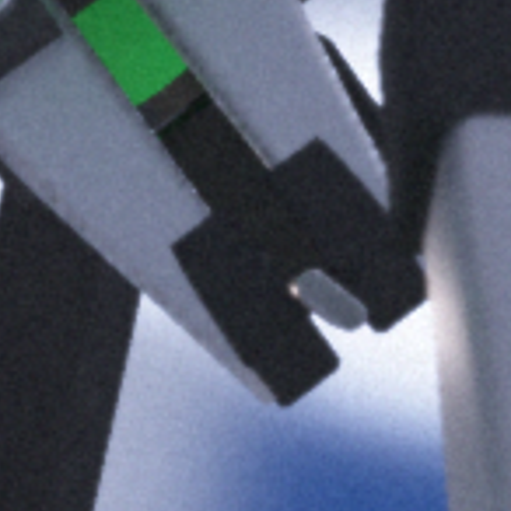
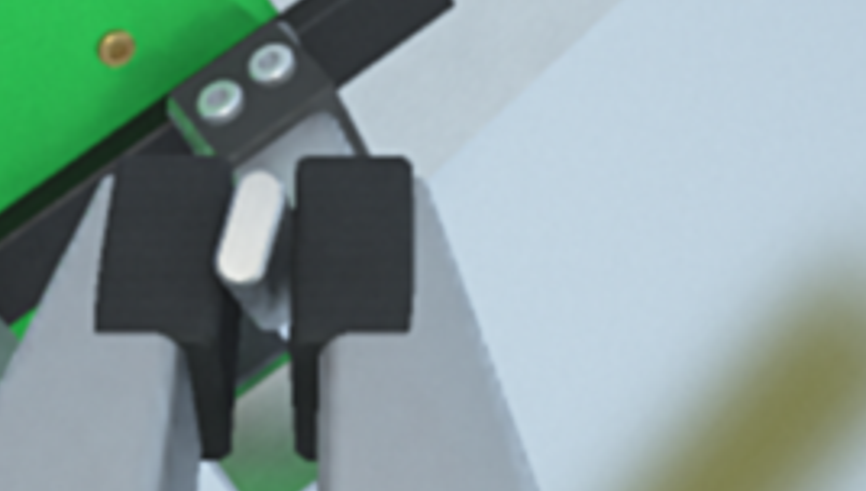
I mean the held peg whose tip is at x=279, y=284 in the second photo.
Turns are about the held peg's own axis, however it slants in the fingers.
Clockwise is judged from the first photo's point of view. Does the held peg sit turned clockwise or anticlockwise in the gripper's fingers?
Anticlockwise

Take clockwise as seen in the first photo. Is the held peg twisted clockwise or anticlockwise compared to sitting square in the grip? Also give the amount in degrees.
Anticlockwise, 15°

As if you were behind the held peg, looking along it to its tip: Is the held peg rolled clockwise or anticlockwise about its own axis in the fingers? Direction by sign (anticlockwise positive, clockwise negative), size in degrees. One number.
-15

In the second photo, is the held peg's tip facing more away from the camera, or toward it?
Away
